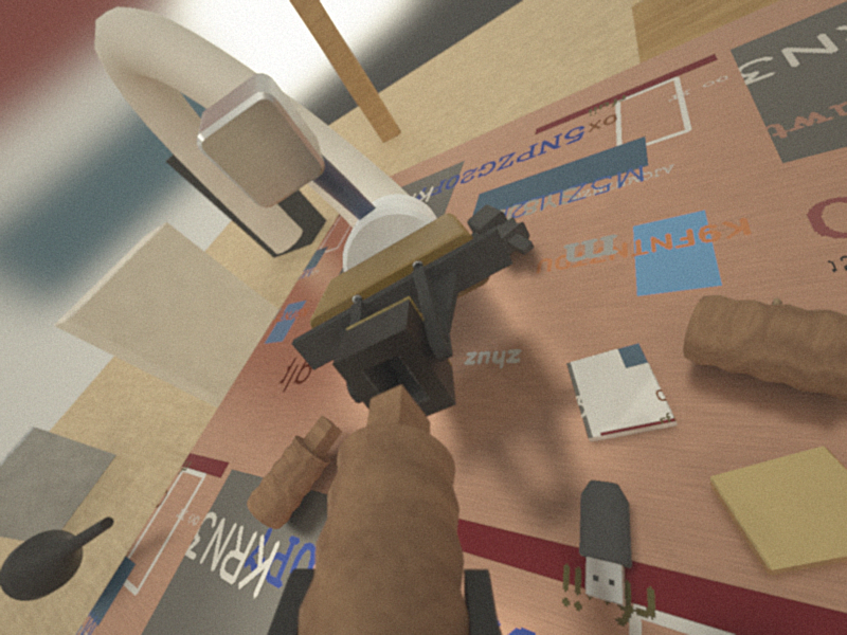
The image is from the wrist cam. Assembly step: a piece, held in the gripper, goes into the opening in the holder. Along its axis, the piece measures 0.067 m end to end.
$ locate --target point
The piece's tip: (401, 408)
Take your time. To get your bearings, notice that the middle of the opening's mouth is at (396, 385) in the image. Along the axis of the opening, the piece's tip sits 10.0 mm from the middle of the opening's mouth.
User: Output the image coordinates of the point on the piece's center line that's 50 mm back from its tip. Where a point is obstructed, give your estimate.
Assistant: (387, 613)
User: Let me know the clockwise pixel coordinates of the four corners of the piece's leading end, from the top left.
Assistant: (372, 397), (401, 384), (428, 419), (401, 430)
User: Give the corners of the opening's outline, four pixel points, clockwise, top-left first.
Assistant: (363, 371), (397, 355), (427, 398), (394, 412)
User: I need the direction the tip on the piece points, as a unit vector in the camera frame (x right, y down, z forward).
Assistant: [-0.01, -0.50, 0.86]
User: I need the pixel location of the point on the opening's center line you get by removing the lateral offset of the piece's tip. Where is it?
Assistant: (393, 406)
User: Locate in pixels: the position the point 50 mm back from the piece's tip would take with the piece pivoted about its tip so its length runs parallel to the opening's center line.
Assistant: (382, 607)
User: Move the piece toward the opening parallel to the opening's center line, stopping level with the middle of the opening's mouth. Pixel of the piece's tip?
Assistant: (403, 387)
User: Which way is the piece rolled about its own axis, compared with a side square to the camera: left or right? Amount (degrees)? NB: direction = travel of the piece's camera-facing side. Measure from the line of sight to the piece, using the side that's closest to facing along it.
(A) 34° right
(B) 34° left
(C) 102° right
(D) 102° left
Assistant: B
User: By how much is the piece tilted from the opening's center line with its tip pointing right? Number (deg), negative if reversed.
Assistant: -1
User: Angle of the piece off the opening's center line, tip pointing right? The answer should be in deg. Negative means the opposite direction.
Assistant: -1
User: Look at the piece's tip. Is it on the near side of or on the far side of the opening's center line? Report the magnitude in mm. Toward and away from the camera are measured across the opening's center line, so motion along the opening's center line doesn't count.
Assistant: far side, 0.6 mm
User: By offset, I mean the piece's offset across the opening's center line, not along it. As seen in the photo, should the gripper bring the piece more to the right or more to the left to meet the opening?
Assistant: It should bring it more to the left.
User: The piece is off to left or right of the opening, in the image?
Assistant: Right
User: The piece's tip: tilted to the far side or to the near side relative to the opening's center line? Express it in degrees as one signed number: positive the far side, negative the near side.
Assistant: -3
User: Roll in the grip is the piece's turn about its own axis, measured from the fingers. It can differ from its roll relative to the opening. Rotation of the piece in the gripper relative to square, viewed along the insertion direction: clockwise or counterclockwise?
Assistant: Counterclockwise
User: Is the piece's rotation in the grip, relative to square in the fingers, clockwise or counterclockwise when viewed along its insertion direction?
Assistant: Counterclockwise
